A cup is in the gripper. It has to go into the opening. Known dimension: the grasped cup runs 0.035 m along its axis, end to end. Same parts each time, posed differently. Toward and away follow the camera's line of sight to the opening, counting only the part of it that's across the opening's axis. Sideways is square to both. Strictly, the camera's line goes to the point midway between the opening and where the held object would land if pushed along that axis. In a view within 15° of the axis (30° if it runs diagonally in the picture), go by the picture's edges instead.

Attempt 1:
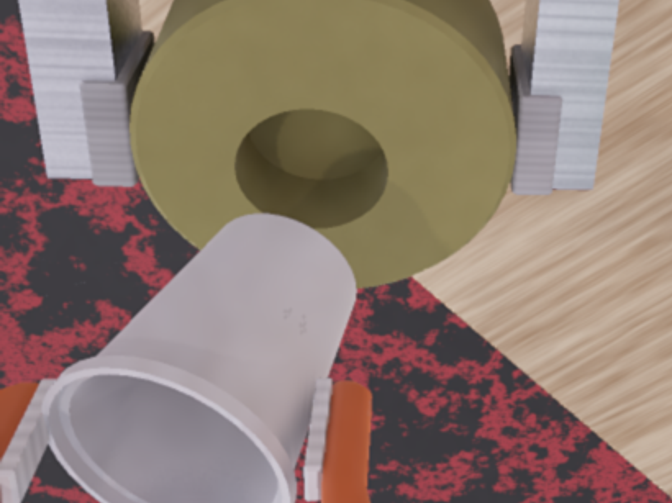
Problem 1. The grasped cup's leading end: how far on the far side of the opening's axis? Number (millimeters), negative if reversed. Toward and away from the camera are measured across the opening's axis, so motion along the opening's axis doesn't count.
1.8

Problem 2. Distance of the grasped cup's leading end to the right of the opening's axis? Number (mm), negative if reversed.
-1.8

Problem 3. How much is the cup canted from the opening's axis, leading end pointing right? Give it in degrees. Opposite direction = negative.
18

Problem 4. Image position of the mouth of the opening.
(312, 171)

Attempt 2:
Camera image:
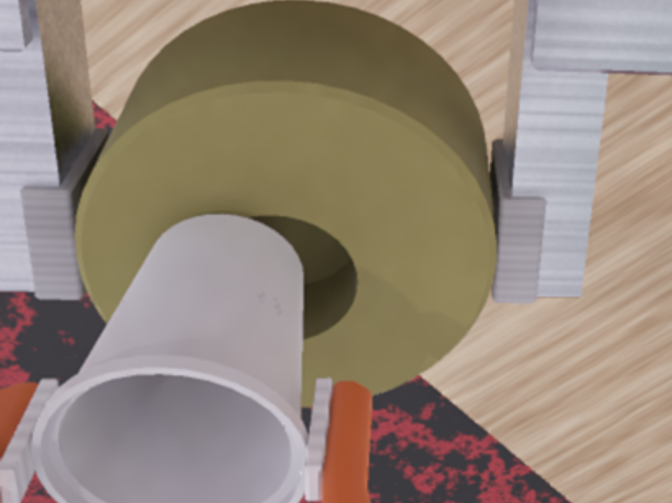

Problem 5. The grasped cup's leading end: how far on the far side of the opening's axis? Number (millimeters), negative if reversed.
-1.4

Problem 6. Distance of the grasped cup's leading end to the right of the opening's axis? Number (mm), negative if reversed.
-7.3

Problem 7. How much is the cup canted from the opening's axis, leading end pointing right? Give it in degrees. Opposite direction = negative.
1

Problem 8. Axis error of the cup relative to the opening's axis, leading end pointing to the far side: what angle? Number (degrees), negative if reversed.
-2

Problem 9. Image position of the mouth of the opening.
(274, 281)

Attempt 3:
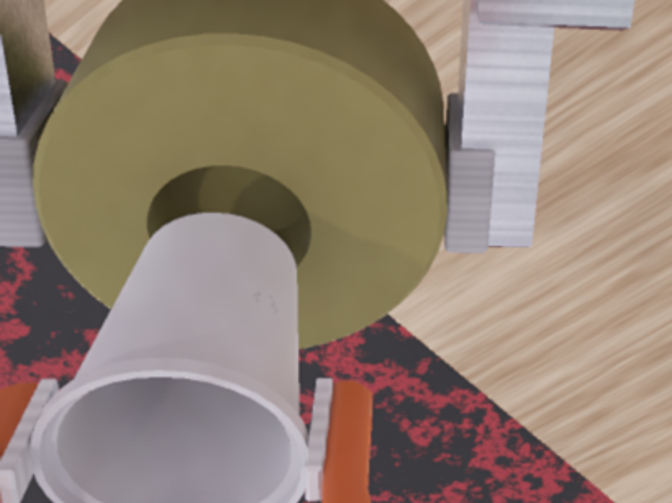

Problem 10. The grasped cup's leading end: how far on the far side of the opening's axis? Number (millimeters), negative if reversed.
0.0

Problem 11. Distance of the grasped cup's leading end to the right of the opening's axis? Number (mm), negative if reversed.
0.0

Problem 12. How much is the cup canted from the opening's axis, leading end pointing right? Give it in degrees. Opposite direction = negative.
0

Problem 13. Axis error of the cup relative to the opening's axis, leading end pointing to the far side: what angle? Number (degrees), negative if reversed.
0

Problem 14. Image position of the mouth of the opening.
(230, 230)

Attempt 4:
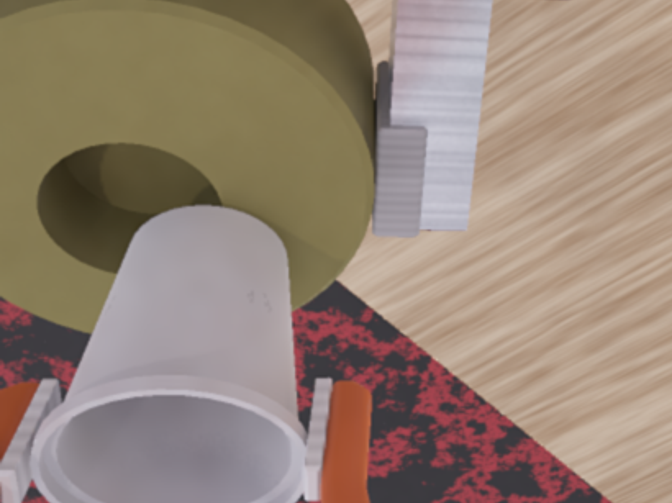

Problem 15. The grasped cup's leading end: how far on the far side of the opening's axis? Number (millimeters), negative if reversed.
6.1

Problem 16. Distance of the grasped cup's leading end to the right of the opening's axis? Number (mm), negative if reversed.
12.2

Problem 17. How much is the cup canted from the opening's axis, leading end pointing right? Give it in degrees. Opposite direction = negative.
-1

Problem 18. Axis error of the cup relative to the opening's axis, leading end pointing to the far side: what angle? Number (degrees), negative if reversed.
-3

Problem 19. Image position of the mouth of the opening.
(131, 212)
